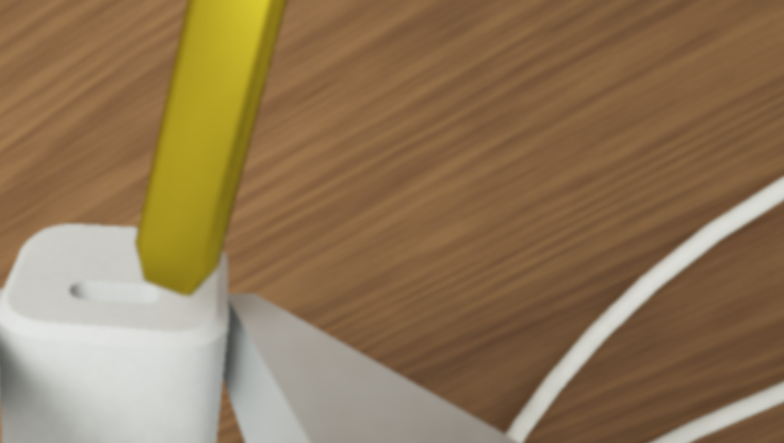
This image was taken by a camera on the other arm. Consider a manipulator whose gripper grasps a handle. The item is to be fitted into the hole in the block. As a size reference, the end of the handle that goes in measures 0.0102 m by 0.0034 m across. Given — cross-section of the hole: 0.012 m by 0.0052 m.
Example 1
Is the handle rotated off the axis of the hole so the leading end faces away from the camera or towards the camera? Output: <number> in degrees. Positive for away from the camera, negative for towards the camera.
-8
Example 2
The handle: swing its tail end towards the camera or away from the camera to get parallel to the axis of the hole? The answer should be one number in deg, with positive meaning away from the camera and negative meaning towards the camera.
-8
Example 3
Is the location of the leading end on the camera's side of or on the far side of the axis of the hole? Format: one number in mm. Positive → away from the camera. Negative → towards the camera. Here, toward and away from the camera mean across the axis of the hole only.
-11
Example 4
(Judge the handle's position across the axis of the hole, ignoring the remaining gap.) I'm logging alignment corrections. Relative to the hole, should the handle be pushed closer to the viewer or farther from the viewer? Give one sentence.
It should be pushed farther from the viewer.
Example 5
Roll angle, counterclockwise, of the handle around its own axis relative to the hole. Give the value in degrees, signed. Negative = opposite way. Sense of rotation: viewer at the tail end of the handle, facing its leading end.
-24
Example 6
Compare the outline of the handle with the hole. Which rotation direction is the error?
Clockwise
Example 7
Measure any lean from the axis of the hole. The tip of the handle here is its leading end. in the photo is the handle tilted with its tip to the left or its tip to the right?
left
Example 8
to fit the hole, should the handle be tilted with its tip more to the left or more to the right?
right
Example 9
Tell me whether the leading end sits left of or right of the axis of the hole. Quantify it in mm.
right, 6 mm
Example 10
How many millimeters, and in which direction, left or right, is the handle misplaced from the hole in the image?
6 mm, right
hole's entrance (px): (114, 292)
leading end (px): (167, 287)
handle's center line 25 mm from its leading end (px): (220, 64)
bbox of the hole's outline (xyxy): [68, 281, 160, 303]
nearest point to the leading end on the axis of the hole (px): (116, 242)
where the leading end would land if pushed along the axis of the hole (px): (164, 340)
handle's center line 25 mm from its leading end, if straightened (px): (180, 67)
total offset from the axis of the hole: 13 mm
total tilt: 13°
